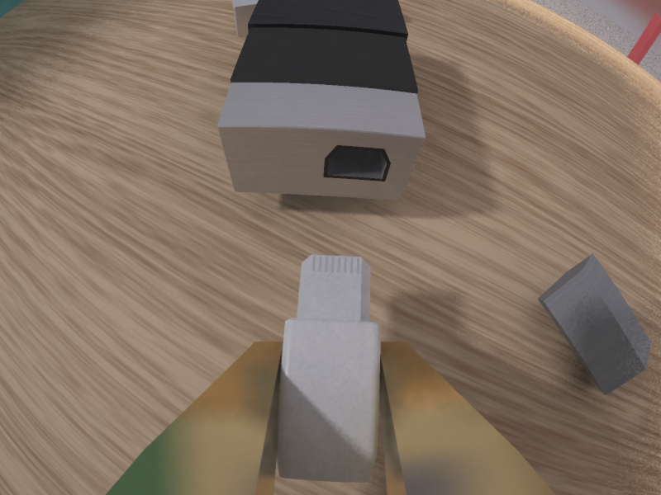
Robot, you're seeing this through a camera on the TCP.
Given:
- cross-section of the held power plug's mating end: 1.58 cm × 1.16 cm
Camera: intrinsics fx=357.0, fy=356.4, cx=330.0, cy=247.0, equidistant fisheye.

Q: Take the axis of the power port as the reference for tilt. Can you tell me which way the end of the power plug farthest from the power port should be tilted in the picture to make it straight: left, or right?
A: Right
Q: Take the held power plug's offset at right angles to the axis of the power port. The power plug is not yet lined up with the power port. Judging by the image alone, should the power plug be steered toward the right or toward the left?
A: Toward the right
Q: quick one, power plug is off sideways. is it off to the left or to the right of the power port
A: to the left
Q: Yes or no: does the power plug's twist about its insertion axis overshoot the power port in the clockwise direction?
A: No
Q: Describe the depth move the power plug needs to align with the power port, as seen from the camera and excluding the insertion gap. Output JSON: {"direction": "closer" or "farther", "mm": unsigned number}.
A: {"direction": "farther", "mm": 2}
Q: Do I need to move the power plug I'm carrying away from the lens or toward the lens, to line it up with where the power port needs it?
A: I need to move it away from the lens.
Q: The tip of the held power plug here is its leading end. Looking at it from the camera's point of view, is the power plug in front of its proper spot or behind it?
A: front
